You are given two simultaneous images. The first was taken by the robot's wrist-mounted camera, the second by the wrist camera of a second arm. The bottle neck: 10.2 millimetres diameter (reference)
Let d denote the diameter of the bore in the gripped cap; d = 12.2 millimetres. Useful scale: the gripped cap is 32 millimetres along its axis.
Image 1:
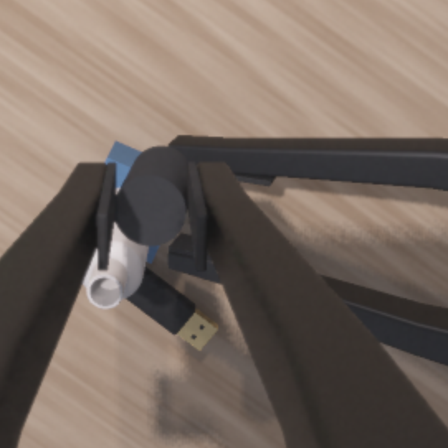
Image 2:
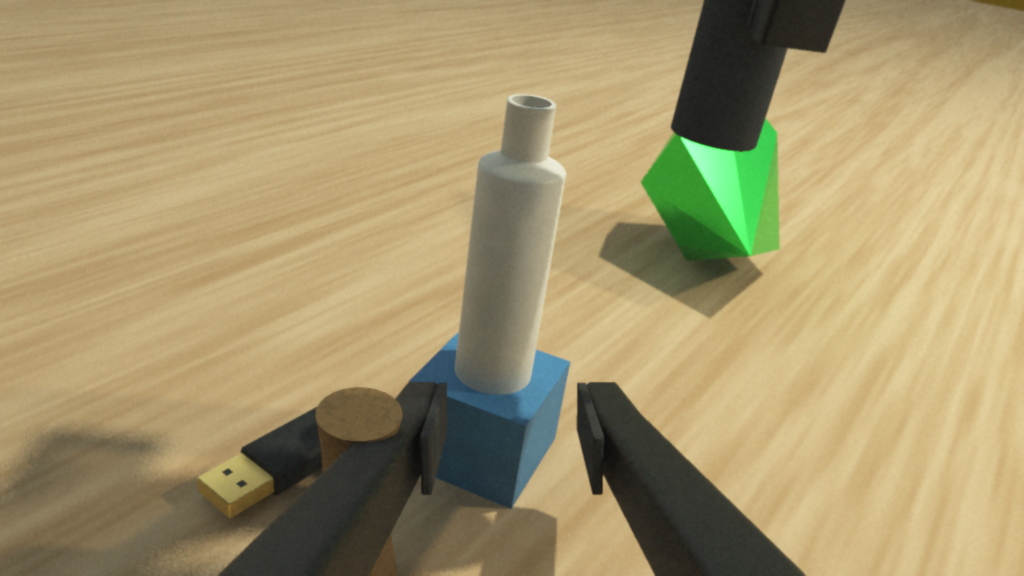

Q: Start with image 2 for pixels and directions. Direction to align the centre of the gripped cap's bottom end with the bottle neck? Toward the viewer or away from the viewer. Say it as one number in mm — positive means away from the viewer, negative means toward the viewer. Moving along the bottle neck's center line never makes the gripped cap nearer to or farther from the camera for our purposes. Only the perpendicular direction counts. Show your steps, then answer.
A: Image 2: leading end at (712, 137), bottle neck at (531, 101)
Image 1: leading end at (161, 175), bottle neck at (104, 291)
Let g be the gap along the axis, d the offset away from image 2's camera, and s the offset to the right in image 2
s ≈ 36.2 mm
In image 2 it looks -1.7 mm out along the axis: 0.96 g + 0.27 d - 0.03 s = -1.7
In image 1 it looks 5.5 mm across the axis (right is positive): -0.99 d - 0.11 s = 5.5
Solving: g = 2.1 mm, d = -9.6 mm
Answer: 9.6
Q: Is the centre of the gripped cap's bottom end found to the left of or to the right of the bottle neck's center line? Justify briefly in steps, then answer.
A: Leading end at (712, 137), bottle neck at (531, 101)
Gap along the axis ≈ 2.1 mm
Pushed straight on, it lands at (710, 147)
Its miss has a component of 183.5 px to the right
Scale that way ≈ 5.07 px/mm
Offset = 183.5 / 5.07 = 36.2 mm
Answer: Right
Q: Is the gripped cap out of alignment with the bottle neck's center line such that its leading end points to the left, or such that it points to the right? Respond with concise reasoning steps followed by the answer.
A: Leading end at (712, 137)
20 mm back along its center line: (744, 29)
If it were straight, that would be at (741, 29)
The difference has a component of 3.5 px to the right
At about 5.72 px/mm, that's 3.5 / 5.72 = 0.6 mm
Its tail end leans asin(0.6 / 20) = 2° that way, so its leading end points to the left
Answer: Left
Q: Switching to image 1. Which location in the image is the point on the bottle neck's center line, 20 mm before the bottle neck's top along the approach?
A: (94, 326)
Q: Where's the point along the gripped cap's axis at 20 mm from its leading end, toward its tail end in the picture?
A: (154, 196)
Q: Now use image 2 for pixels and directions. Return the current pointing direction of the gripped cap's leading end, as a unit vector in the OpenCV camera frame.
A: [-0.17, 0.87, 0.46]
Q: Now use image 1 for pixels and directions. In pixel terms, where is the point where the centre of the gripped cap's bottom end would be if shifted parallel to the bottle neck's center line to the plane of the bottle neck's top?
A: (162, 173)
